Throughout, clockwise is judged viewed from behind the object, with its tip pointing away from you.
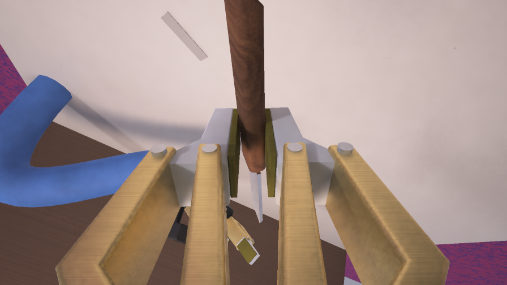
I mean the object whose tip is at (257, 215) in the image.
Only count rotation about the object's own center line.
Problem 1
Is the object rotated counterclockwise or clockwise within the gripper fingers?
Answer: Counterclockwise
